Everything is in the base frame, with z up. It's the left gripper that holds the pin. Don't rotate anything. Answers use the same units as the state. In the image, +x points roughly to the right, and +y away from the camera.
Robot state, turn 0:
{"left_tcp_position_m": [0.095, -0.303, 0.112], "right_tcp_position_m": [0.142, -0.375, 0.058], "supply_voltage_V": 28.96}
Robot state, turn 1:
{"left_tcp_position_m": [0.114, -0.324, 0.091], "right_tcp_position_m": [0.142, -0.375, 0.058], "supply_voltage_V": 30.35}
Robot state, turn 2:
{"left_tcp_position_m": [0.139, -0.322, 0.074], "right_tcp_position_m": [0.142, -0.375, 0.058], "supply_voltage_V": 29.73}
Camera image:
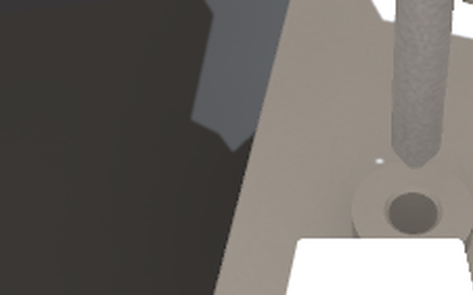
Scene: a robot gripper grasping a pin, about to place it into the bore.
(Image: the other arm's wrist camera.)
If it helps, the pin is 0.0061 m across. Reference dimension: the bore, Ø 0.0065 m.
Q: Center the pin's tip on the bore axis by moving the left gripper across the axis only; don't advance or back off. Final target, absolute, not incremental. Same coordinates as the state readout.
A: [0.139, -0.325, 0.074]

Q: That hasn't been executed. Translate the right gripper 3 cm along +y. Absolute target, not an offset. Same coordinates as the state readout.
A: [0.142, -0.345, 0.058]
